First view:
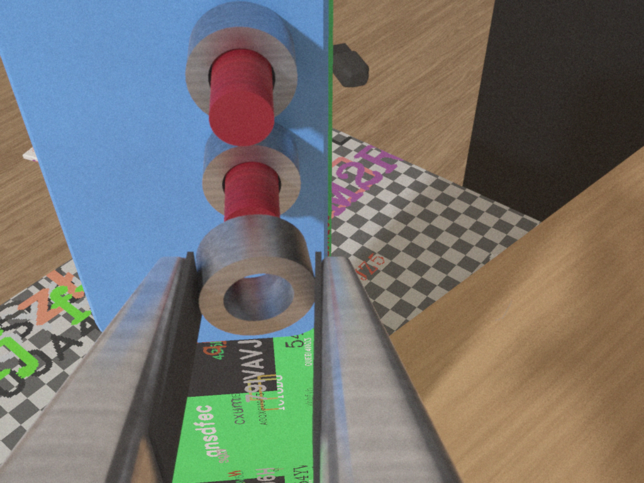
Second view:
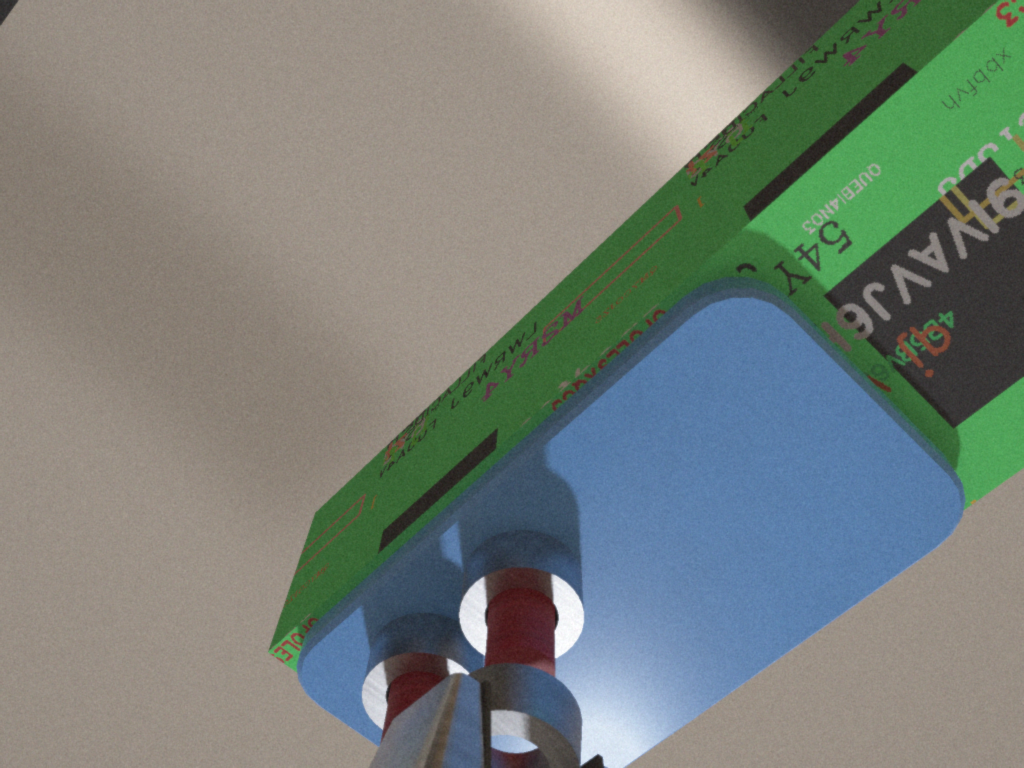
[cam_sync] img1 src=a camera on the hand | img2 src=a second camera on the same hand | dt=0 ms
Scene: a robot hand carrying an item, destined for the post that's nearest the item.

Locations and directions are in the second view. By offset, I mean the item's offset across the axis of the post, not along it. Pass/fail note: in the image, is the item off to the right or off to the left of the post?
Off to the left
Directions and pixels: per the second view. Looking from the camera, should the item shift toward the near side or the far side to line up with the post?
Near side
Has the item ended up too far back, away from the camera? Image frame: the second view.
Yes
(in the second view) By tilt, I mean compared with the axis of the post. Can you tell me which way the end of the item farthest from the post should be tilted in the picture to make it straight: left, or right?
Right
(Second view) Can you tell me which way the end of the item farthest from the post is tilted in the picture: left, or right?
Left
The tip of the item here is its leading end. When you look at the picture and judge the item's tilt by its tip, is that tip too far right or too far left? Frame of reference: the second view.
The tip is too far right.
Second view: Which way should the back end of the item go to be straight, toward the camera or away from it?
Away from the camera, by 4.9°.
